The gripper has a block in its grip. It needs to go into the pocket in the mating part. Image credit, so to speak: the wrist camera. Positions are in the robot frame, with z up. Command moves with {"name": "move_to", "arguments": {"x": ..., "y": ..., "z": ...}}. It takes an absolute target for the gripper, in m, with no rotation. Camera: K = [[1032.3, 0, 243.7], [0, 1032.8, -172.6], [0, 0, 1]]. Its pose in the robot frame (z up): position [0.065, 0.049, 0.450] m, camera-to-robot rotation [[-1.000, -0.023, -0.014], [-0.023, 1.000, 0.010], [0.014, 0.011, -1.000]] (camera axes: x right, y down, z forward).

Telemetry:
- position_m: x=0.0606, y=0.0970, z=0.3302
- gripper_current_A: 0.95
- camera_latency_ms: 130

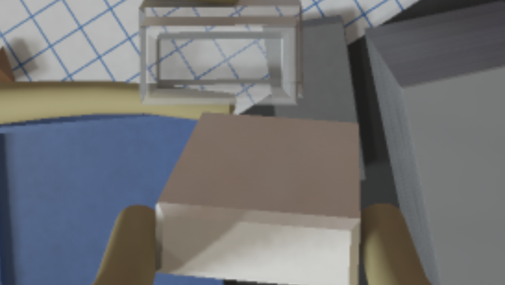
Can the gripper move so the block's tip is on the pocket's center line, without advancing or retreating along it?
{"name": "move_to", "arguments": {"x": 0.0707, "y": 0.0971, "z": 0.3299}}
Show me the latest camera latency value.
130 ms
